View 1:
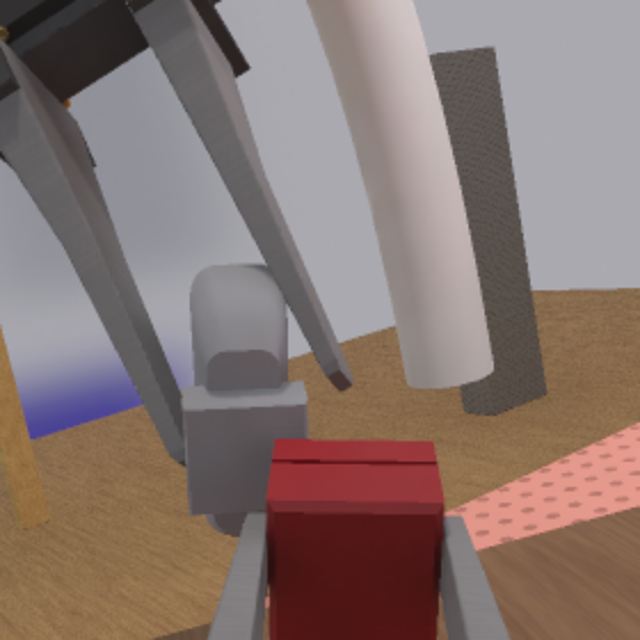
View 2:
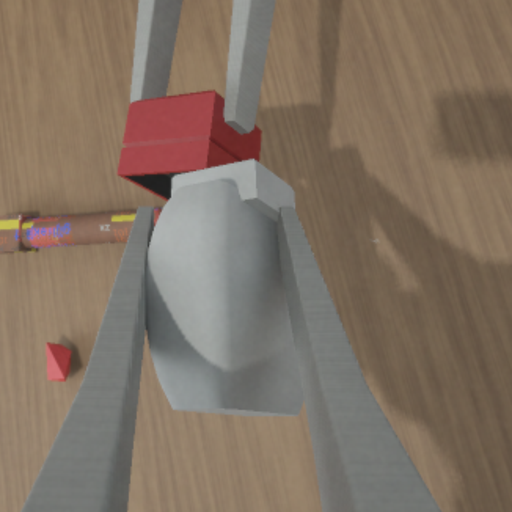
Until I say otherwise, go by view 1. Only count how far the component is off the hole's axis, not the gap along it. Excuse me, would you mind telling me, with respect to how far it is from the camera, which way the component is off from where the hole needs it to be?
Too near the camera
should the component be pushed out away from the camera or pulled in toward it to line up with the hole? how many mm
pushed out away from the camera, 7.5 mm
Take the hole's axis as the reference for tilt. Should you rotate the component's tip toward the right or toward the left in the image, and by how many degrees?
Toward the left, 8°
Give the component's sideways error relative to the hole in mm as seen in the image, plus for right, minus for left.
-21.1 mm
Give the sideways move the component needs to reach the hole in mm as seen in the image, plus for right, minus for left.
+21.1 mm
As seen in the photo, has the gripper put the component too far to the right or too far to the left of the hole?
It has put it too far to the left.
